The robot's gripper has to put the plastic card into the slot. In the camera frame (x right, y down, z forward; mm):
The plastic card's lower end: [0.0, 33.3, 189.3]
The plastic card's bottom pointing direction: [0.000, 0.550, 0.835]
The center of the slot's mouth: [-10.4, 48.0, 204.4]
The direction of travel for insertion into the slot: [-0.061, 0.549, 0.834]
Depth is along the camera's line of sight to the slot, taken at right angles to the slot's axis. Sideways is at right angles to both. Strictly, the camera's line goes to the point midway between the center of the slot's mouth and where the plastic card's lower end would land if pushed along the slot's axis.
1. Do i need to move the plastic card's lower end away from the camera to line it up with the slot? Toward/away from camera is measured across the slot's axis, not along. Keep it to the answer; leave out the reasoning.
no
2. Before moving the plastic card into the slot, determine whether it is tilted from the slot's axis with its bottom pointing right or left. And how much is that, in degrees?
3 degrees right
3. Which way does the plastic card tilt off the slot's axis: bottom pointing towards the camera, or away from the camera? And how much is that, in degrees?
0 degrees
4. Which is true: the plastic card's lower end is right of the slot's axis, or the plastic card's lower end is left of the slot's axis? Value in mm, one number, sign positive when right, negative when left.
8.7
